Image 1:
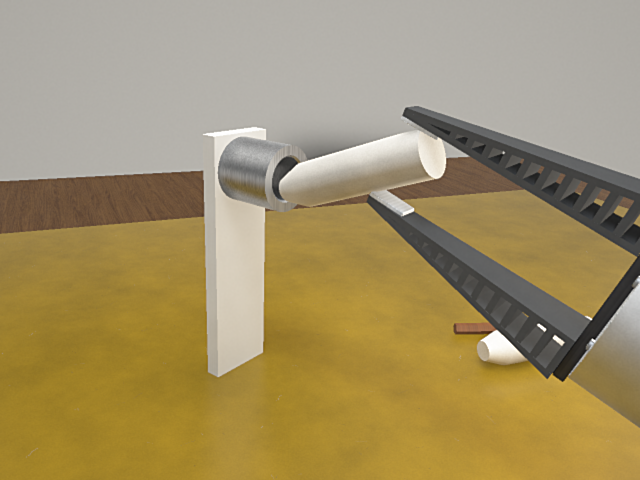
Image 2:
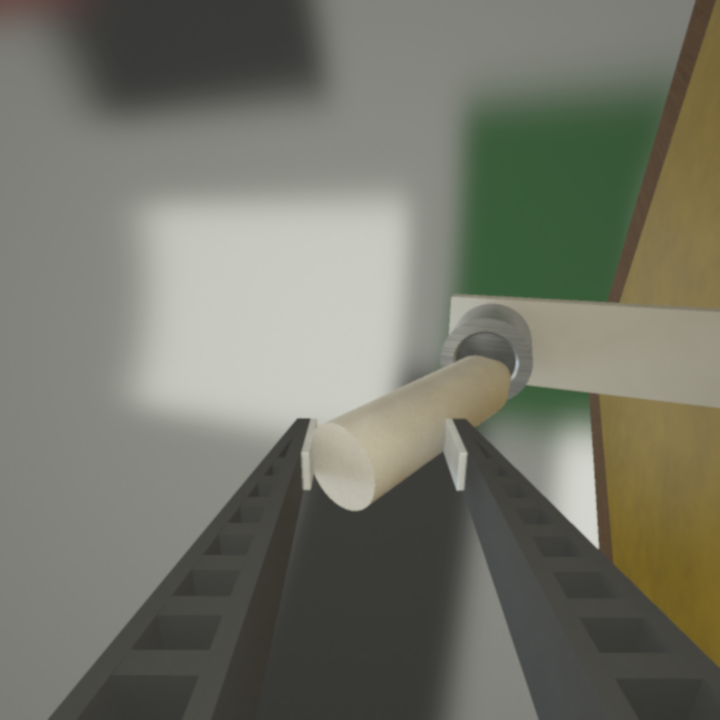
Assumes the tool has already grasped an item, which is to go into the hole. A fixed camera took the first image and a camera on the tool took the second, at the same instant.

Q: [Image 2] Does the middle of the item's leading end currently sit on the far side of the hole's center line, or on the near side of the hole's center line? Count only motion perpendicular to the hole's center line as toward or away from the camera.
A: Far side
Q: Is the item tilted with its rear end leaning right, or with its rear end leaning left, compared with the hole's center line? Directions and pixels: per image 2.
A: Left
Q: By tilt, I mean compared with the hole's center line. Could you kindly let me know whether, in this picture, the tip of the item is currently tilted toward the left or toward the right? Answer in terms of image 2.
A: The tip is tilted toward the right.
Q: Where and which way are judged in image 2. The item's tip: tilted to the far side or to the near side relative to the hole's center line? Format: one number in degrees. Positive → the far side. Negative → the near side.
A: -3
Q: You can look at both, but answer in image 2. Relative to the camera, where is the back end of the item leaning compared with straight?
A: Away from the camera
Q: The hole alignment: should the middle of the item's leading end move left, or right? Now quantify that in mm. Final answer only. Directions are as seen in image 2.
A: 5.6 mm left
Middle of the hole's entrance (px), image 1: (287, 179)
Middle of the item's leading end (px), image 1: (287, 189)
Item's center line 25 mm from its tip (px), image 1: (318, 181)
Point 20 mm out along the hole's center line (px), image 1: (313, 184)
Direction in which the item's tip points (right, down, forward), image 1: [-0.75, 0.13, 0.65]
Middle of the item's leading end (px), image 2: (494, 376)
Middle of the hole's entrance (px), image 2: (485, 362)
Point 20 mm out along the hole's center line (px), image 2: (481, 376)
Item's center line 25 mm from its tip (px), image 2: (468, 391)
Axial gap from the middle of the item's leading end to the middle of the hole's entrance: 4.1 mm
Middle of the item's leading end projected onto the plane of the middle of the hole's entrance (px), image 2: (495, 373)
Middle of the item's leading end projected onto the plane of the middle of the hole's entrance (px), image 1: (282, 188)
